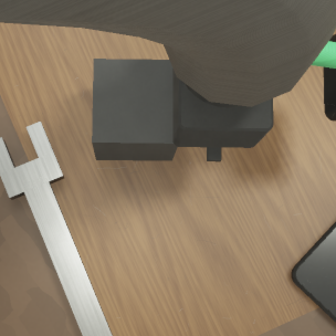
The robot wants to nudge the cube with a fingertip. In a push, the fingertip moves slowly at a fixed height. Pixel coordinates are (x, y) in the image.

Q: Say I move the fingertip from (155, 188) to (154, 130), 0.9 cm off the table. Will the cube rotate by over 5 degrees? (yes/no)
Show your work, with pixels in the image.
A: In the image, it goes mostly up.
The center of mass is at (135, 112). Projected to the push's height, it's at (134, 120).
The push's line passes right of the center of mass.
Pushing up, right of the center of mass, turns it counterclockwise.
Answer: yes
